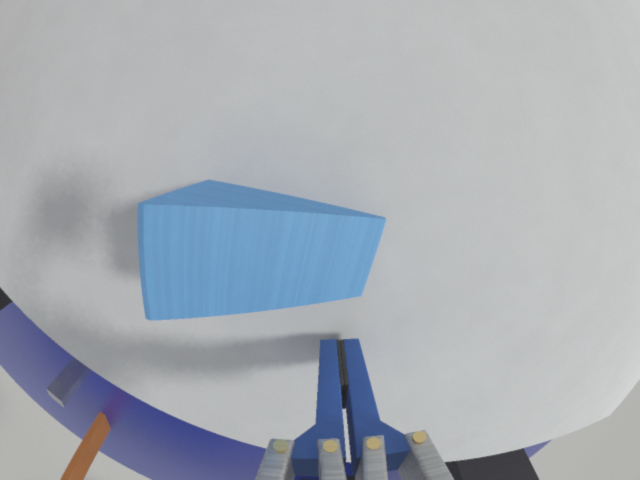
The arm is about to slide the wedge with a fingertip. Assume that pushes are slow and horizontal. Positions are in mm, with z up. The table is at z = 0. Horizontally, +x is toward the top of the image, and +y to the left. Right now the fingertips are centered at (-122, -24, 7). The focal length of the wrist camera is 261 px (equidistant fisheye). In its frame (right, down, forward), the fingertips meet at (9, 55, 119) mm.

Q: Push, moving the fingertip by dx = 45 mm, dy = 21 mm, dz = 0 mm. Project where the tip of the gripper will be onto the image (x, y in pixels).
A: (290, 270)

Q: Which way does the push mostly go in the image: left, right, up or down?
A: up

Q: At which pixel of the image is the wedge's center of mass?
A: (252, 247)

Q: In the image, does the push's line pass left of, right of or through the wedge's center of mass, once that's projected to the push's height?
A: Right of it

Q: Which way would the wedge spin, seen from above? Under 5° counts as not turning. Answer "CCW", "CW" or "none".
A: CCW

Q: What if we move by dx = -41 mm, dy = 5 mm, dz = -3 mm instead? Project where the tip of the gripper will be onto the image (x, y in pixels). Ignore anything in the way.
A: (326, 396)

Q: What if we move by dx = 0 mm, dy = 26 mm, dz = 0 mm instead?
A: (285, 352)

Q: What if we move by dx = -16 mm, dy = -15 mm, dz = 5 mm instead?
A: (367, 379)
